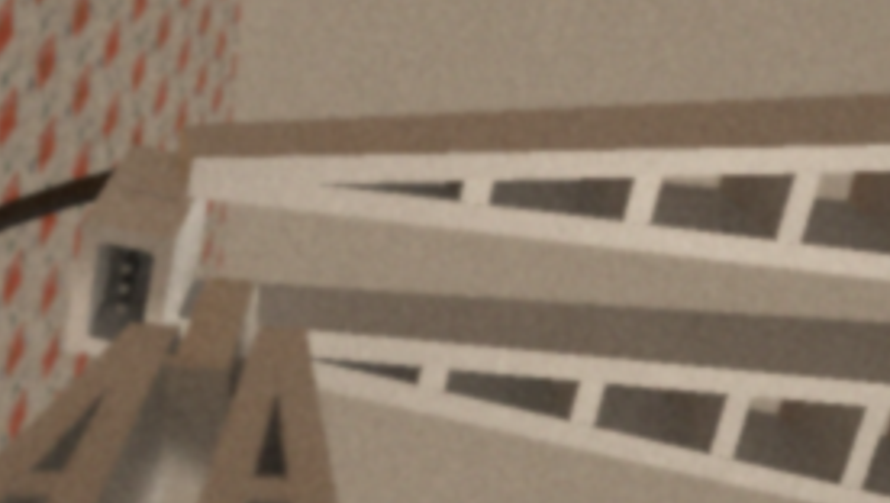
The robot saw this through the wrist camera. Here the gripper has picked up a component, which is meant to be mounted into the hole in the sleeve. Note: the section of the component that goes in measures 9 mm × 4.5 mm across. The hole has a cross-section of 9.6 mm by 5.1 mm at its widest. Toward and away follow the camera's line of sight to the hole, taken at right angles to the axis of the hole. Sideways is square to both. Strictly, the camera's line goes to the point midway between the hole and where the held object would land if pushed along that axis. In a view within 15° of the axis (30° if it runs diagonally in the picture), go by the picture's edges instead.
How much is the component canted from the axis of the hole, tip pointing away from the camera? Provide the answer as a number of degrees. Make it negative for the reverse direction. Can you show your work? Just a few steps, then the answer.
If it were straight, the component would be seen about 25° from end-on
It's seen about 25° from end-on
Its back end leans 25 - 25 = 0°
Answer: 0

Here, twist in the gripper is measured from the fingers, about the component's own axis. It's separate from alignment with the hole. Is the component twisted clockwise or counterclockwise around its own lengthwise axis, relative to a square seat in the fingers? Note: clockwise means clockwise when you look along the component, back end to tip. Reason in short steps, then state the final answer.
Across its tip, its midline runs from (205, 321) to (256, 326)
Square in the fingers, that would run from (205, 323) to (256, 324)
So it's rolled about 3° clockwise
Answer: clockwise

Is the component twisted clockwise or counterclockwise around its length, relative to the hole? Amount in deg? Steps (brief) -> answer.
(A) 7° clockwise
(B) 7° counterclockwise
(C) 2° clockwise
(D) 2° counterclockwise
Across its tip, its midline runs from (205, 321) to (256, 326)
Matched to the hole, that would run from (205, 319) to (255, 328)
So it's rolled about 7° counterclockwise
Answer: B

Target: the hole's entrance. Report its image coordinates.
(119, 295)

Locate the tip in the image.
(230, 324)

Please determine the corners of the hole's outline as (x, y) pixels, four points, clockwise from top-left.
(98, 241), (155, 252), (140, 347), (84, 336)

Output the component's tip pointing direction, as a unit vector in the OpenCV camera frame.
[-0.03, -0.35, 0.93]

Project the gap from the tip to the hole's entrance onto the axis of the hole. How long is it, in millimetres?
4.7 mm

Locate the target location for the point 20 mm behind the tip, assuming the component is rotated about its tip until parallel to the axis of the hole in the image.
(194, 430)

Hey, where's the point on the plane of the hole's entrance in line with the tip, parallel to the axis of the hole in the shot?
(238, 302)

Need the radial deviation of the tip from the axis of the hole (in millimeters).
10.7 mm

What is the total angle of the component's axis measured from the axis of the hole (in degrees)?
1°
